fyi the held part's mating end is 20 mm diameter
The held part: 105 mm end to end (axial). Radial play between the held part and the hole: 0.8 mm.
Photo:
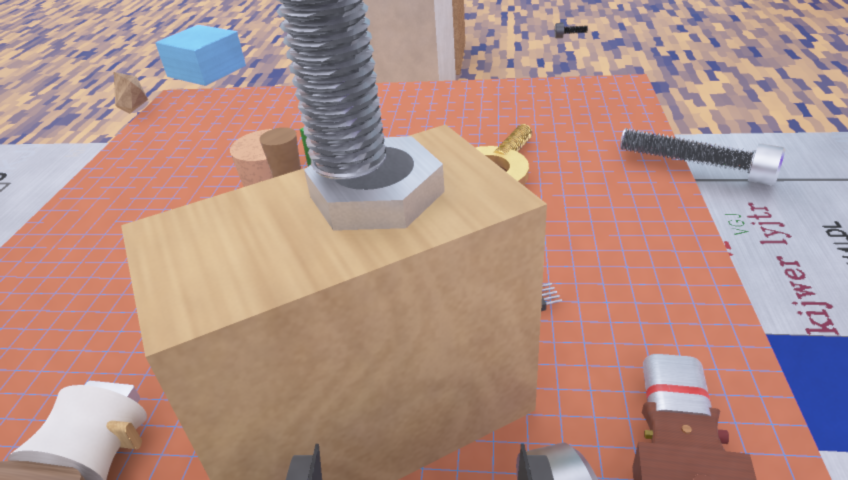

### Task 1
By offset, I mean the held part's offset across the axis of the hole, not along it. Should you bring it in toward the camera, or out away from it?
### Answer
In toward the camera
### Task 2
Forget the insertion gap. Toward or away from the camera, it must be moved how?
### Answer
Toward the camera
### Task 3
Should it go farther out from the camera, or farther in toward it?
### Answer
Farther in toward the camera, 1 mm.
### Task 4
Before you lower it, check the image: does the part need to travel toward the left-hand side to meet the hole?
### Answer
No
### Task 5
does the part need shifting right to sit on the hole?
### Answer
yes
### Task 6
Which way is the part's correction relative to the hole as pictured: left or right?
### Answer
Right
